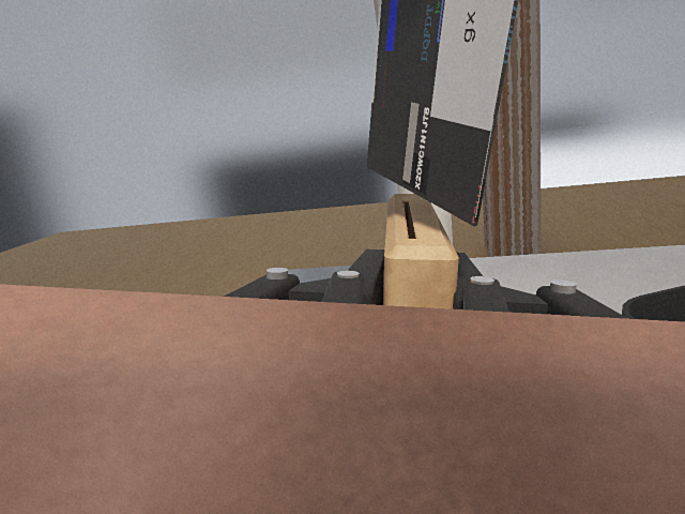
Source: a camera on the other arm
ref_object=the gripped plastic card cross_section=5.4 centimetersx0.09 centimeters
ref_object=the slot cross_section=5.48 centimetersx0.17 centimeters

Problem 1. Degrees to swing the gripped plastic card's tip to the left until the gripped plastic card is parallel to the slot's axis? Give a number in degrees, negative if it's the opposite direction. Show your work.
Tip at (411, 191)
30 mm back along its center line: (426, 61)
If it were straight, that would be at (416, 62)
The difference has a component of 10.1 px to the right
At about 4.43 px/mm, that's 10.1 / 4.43 = 2.3 mm
Its rear end leans asin(2.3 / 30) = 4° that way, so its tip points to the left
=> -4

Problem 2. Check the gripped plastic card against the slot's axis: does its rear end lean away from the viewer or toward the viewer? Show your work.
If it were straight, the gripped plastic card would be seen about 83° from end-on
It's seen about 76° from end-on
Its rear end leans 83 - 76 = 7° toward the viewer, so its tip points away from the viewer
=> Toward

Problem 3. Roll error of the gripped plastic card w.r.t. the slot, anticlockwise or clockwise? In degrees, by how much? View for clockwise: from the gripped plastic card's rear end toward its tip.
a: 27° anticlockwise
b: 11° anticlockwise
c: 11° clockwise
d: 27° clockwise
a

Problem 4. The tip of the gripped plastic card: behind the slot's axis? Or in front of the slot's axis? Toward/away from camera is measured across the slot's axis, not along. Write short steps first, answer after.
Tip at (411, 191), slot at (408, 215)
Gap along the axis ≈ 8.1 mm
Pushed straight in, it lands at (409, 222)
Its miss has a component of 7.1 px toward the viewer
Scale that way ≈ 0.71 px/mm
Offset = 7.1 / 0.71 = 10.0 mm
=> In front
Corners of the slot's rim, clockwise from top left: (403, 201), (408, 201), (416, 237), (408, 237)
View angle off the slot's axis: 80°
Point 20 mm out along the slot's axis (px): (411, 141)
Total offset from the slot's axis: 10.0 mm
